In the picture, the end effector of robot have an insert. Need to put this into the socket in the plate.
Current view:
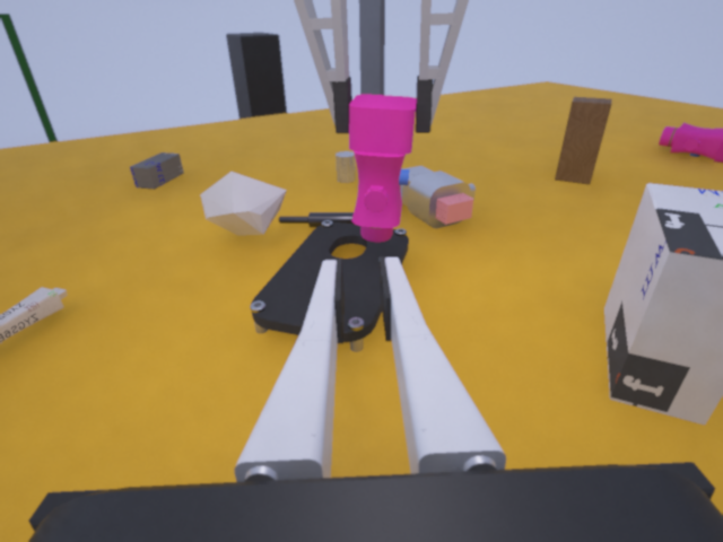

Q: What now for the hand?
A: Swing the insert's top 3° left, pivoting on its tip. Roll it 9° clockwise, as seen from its top. Shift the insert 13.6 mm left and 6.3 mm away from the camera. Then slide it straight in.
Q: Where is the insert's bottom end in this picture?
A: (377, 231)
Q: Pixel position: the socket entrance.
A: (348, 246)
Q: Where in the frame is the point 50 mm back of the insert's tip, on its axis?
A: (383, 120)
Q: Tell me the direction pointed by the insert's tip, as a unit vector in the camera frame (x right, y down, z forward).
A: [-0.03, 0.84, 0.54]
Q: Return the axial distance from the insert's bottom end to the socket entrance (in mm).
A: 10.8 mm
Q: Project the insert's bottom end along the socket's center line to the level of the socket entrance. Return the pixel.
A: (377, 252)
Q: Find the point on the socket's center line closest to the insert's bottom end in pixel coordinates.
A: (348, 226)
